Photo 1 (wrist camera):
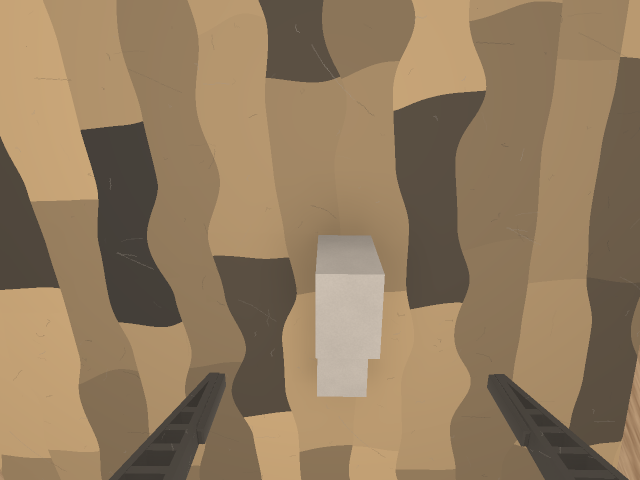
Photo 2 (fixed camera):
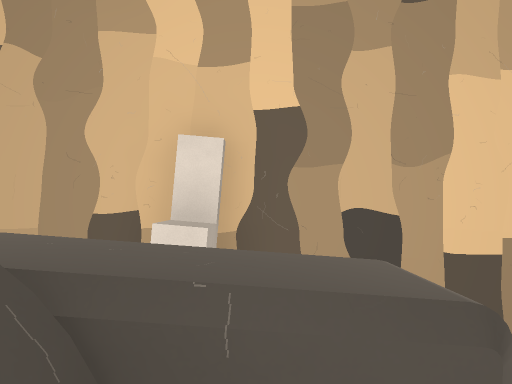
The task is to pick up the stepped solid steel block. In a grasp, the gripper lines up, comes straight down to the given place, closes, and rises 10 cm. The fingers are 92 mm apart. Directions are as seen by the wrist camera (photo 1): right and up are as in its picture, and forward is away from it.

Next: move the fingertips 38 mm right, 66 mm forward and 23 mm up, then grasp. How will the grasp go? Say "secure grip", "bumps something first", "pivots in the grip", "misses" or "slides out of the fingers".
bumps something first

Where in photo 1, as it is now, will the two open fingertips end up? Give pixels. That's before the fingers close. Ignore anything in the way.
(329, 290) and (508, 290)

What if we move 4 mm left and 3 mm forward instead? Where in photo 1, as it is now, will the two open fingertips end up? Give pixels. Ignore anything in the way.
(218, 375) and (473, 377)

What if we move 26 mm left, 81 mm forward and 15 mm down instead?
(212, 355) and (379, 356)
